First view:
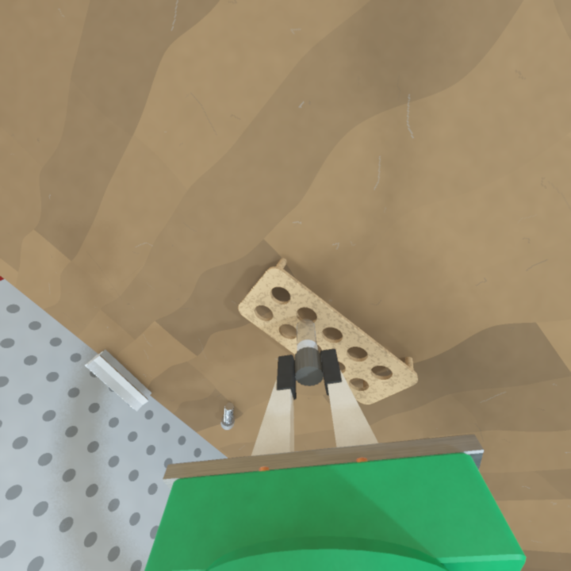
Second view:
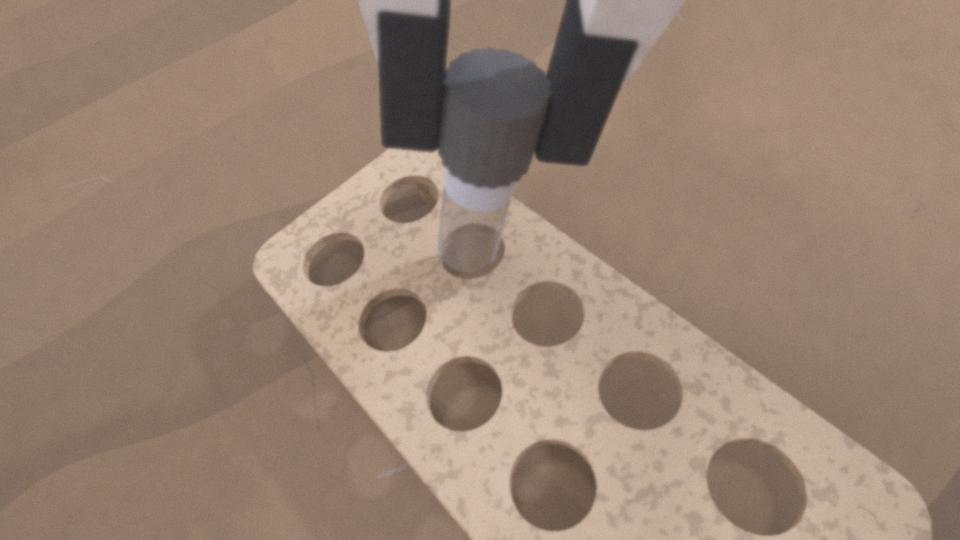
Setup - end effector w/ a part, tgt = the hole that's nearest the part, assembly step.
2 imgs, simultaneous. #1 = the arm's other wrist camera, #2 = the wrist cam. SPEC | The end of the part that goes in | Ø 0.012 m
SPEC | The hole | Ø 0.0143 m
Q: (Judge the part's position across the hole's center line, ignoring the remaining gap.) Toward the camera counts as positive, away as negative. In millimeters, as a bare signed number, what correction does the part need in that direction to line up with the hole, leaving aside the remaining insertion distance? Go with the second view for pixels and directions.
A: -3
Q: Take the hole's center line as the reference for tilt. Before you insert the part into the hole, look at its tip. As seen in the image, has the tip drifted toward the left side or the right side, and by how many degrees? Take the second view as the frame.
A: The left side, 16 degrees
